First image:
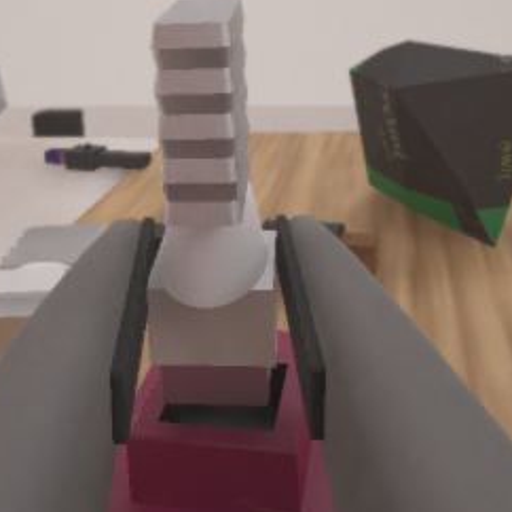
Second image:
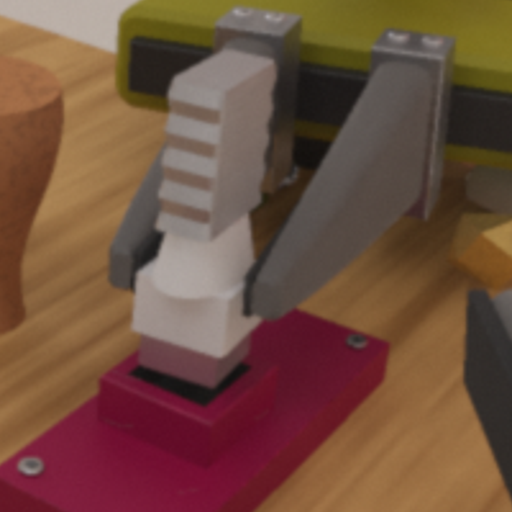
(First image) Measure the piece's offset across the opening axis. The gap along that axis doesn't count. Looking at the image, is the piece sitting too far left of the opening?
Yes
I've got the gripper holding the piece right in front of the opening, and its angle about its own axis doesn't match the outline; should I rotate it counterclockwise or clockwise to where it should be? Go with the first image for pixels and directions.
Rotate it 6° clockwise.
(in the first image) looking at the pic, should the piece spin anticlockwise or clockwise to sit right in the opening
clockwise
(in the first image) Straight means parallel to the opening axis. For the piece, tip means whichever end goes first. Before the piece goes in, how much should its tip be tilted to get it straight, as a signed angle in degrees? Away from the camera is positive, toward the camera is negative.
-4°
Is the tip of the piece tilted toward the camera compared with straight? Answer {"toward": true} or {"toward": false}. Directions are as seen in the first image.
{"toward": false}
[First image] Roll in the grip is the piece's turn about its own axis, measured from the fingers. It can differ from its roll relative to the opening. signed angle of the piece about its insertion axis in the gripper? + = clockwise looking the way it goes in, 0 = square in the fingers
+6°
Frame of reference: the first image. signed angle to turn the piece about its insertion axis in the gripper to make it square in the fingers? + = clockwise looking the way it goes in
-6°
